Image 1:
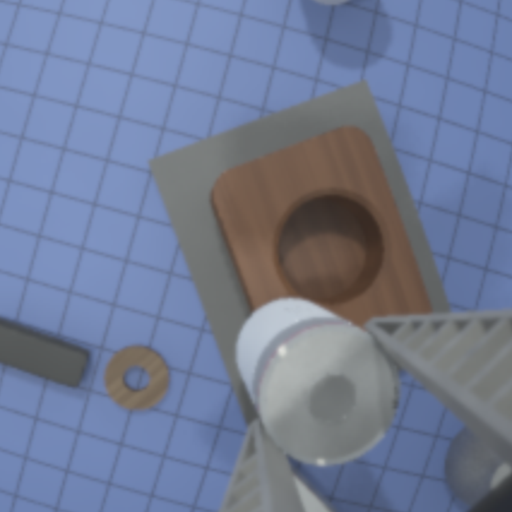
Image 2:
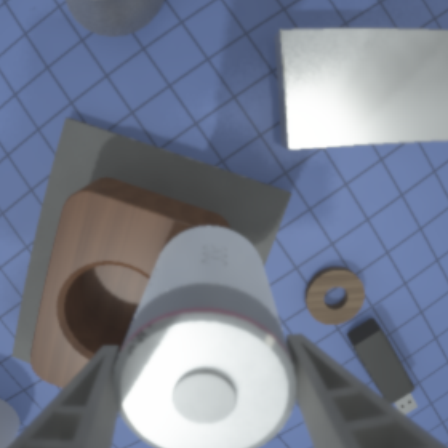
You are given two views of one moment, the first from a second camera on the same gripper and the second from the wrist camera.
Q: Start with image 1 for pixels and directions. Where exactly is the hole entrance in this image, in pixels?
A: (333, 249)
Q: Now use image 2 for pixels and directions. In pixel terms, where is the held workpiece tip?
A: (209, 279)
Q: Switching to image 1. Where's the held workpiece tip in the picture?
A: (289, 351)
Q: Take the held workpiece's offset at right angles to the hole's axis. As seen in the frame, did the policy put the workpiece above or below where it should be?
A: Below
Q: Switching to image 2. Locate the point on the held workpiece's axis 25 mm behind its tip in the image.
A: (207, 313)
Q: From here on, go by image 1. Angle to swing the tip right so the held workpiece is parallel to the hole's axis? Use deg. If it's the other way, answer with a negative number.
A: 1
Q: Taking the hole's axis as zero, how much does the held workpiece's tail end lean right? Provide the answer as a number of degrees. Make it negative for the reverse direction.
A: 1
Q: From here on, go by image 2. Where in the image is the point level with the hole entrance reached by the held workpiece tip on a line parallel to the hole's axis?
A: (209, 275)
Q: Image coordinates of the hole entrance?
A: (113, 317)
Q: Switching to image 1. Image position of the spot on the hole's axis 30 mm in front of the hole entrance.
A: (356, 251)
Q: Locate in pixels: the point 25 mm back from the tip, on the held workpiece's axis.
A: (303, 366)
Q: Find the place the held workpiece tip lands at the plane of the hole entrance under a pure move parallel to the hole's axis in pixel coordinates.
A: (287, 349)
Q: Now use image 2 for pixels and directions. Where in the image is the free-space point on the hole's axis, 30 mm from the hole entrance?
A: (90, 366)
